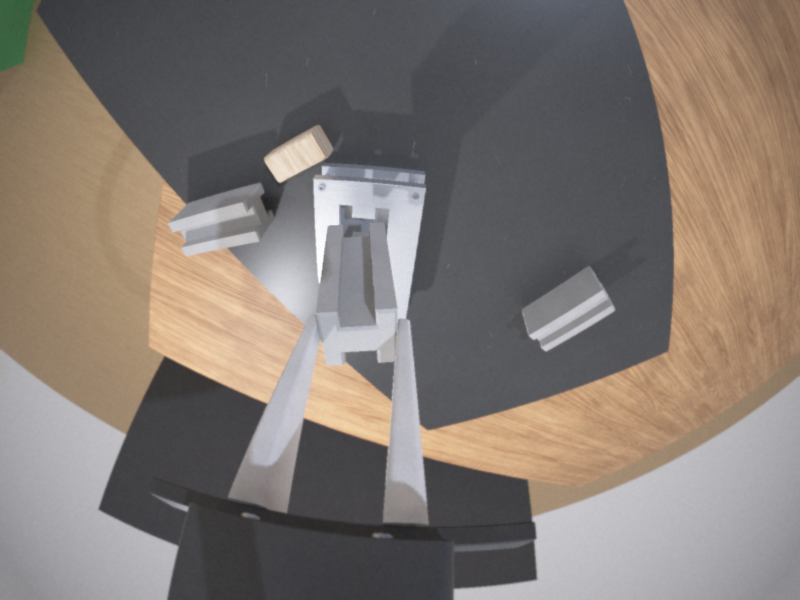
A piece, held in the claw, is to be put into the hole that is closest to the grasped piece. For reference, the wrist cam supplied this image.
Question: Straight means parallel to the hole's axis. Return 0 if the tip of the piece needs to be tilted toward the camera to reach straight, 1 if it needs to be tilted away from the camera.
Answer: 0
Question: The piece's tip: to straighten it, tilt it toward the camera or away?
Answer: Toward, by 5.0°.
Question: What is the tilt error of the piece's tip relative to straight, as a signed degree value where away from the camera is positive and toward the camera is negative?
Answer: +5.0°
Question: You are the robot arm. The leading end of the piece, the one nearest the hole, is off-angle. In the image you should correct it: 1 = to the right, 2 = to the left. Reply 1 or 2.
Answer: 1
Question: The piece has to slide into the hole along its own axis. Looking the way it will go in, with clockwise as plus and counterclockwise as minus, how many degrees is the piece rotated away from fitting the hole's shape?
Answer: -4.4°
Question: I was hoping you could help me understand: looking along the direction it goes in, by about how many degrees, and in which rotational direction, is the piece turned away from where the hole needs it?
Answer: 4.4° counterclockwise
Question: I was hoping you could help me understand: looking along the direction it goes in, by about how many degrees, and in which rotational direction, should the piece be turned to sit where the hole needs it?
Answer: 4.4° clockwise
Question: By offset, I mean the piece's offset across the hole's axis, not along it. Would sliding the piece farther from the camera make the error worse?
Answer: No
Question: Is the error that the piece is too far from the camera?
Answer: No
